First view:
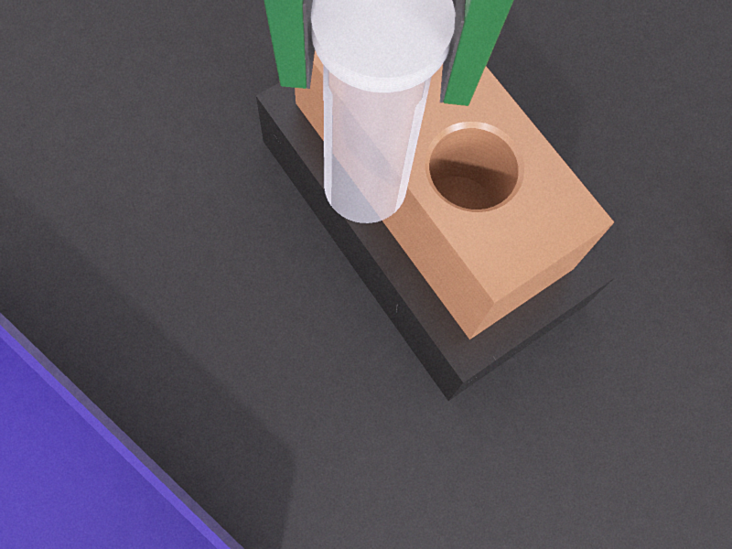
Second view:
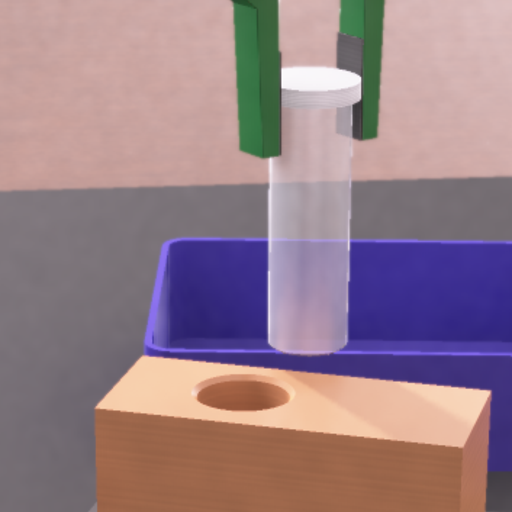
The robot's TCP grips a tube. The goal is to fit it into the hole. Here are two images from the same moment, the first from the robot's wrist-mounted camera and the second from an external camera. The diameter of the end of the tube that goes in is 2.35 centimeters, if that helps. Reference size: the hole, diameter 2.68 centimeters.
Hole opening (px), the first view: (474, 166)
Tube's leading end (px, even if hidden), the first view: (365, 186)
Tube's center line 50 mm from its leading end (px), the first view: (374, 95)
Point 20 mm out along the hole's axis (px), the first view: (487, 133)
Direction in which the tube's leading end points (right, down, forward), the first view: [-0.04, 0.32, 0.95]
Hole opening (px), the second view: (243, 392)
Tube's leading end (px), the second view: (307, 344)
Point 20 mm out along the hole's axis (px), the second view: (243, 326)
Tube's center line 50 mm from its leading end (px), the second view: (310, 181)
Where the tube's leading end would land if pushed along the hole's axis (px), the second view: (307, 358)
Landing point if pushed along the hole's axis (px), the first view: (364, 192)
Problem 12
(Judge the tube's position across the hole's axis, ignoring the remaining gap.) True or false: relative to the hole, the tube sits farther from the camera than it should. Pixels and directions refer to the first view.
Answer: False
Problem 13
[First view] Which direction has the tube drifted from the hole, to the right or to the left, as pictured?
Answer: It has drifted to the left.
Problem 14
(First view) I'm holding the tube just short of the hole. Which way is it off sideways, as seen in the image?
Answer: Left.
